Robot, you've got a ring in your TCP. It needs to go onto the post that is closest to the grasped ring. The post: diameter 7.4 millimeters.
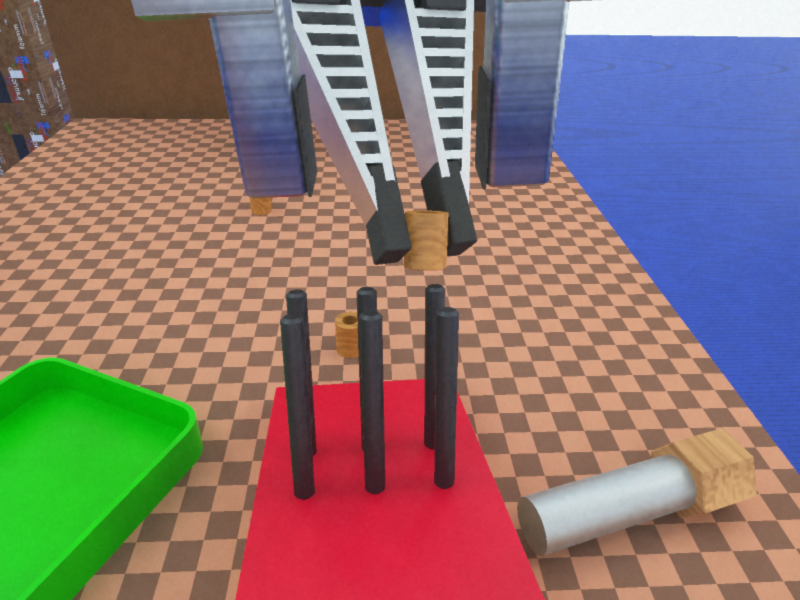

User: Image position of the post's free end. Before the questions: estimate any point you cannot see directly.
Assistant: (435, 286)
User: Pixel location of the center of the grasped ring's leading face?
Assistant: (425, 266)
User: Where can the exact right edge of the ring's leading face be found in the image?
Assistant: (446, 267)
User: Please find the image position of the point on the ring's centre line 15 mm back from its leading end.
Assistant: (426, 226)
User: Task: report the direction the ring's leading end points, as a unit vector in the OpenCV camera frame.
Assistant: [-0.02, 0.97, 0.23]
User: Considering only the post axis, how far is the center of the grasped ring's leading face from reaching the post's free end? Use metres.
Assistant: 0.0053 m
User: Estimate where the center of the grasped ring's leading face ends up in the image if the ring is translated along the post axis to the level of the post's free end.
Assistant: (425, 280)
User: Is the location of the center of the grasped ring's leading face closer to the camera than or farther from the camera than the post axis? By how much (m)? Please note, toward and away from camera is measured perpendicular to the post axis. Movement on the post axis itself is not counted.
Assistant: 0.0066 m farther
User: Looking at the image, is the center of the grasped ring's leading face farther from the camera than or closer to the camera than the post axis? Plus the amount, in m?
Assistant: 0.0066 m farther
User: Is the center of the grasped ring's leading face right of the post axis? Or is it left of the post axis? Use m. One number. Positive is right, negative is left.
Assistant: -0.0038
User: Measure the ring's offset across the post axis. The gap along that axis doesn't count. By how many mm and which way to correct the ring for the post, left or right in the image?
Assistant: 3.8 mm right
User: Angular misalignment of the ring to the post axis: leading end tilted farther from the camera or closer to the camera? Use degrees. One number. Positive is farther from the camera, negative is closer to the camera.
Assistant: -6
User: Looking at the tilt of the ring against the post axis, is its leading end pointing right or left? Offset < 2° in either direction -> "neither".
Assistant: neither
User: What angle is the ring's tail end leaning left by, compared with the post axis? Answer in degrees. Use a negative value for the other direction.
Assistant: -1
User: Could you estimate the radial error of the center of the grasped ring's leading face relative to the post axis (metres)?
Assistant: 0.0076
